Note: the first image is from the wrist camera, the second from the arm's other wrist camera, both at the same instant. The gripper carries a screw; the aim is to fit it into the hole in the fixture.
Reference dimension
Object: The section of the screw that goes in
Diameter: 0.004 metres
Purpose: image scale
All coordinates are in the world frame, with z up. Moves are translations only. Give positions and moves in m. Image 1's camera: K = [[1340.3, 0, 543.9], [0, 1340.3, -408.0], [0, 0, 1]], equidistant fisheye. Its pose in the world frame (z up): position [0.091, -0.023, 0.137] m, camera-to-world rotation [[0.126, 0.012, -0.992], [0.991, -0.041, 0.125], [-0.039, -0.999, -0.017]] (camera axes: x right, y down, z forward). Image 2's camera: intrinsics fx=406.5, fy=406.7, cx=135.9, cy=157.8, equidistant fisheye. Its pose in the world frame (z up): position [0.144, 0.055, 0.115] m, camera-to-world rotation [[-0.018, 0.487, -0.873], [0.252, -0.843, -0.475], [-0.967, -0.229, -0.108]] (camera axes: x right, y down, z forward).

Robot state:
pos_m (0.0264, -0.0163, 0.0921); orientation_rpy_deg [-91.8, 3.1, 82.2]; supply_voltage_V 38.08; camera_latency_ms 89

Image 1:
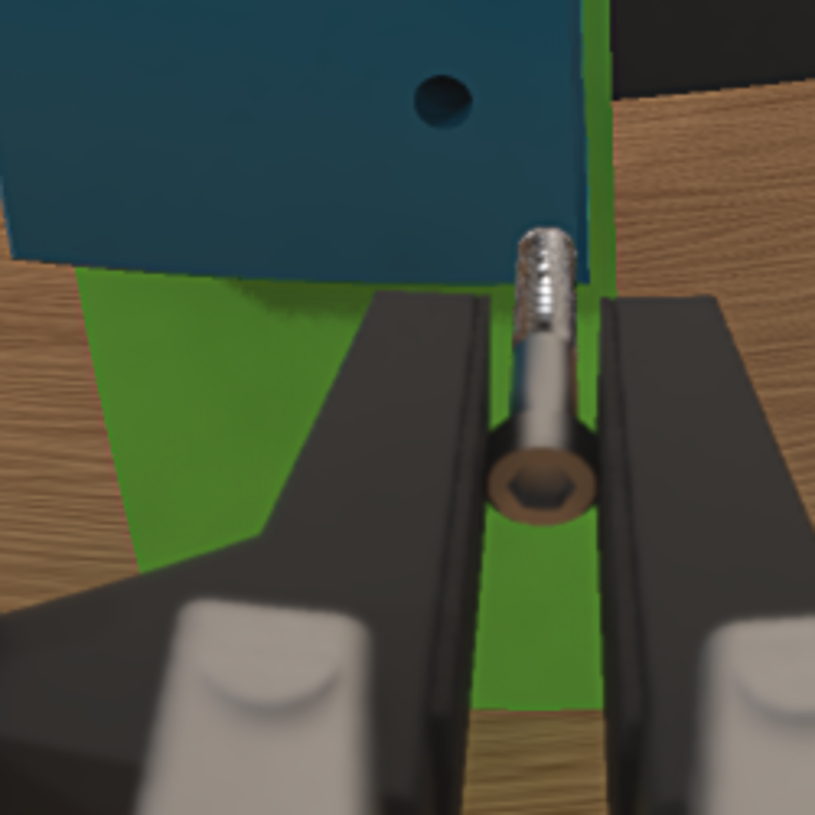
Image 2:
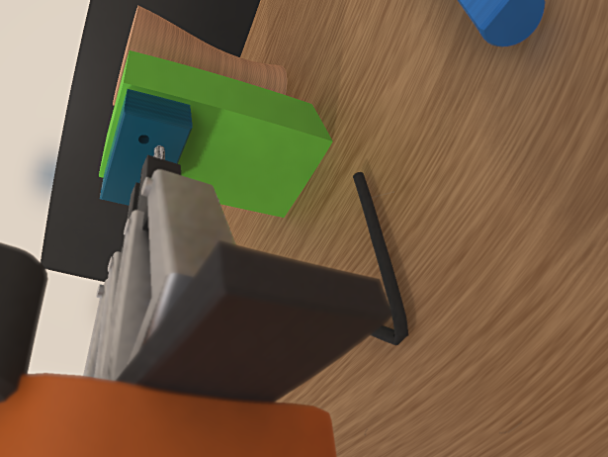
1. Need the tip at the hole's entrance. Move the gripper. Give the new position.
(0.0085, -0.0222, 0.0967)
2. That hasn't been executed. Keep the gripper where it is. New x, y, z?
(0.0264, -0.0163, 0.0921)
